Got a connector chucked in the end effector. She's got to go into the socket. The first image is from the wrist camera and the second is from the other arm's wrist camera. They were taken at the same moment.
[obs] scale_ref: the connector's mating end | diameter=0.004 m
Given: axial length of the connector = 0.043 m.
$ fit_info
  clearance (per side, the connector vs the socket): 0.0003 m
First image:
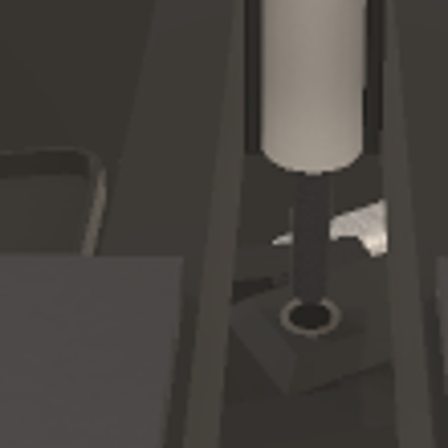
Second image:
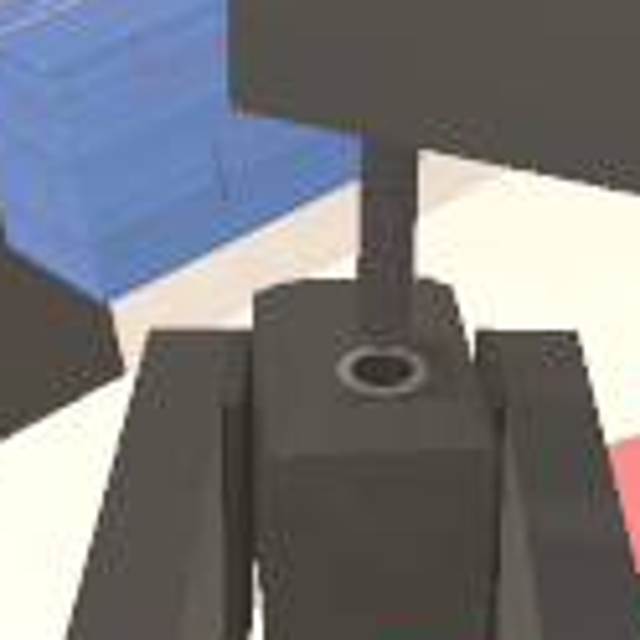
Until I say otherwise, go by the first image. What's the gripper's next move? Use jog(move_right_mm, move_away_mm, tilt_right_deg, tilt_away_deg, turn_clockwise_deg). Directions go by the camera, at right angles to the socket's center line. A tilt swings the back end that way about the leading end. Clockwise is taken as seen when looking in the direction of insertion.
jog(0.0, 0.0, 0, 0, 0)
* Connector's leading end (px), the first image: [310, 295]
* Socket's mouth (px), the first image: [310, 316]
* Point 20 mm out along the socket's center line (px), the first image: [312, 149]
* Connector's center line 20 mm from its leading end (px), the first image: [312, 127]
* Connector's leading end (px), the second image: [383, 339]
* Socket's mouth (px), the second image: [382, 370]
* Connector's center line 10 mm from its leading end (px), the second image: [387, 213]
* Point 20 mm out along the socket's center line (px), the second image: [391, 113]
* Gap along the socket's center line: 2.5 mm
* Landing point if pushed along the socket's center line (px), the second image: [382, 370]
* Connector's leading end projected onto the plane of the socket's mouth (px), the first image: [310, 316]
